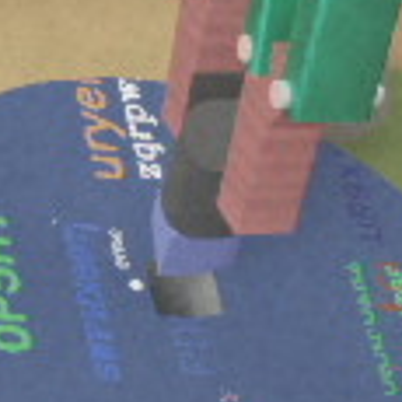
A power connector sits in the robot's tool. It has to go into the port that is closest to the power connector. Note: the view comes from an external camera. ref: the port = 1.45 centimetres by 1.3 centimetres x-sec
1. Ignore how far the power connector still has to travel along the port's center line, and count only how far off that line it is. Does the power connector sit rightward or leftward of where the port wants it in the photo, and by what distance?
Leftward, 3.8 mm
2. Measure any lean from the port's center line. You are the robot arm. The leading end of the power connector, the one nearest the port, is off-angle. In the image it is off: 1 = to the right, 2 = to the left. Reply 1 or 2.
1
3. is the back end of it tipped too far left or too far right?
left
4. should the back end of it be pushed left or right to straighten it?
right
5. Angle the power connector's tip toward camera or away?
toward
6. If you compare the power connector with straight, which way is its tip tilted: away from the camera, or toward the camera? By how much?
Away from the camera, 19.2 degrees
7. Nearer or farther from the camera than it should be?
nearer
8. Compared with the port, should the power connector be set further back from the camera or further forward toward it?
Further back
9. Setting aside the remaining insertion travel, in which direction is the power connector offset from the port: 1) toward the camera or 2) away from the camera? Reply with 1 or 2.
1
